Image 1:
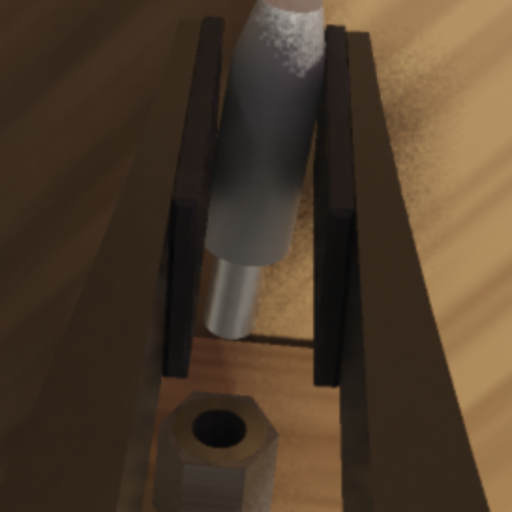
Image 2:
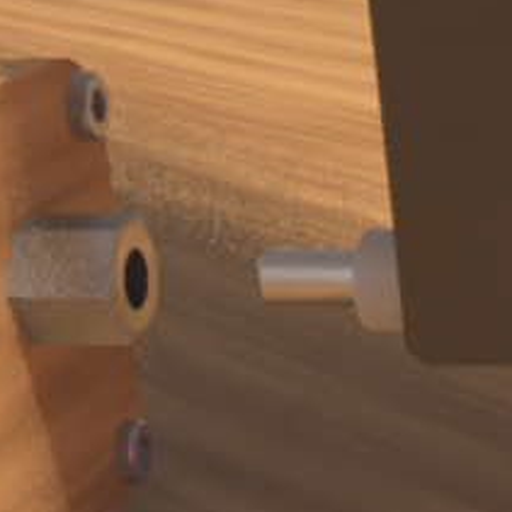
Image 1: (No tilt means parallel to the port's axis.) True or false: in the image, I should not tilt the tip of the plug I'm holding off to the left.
True
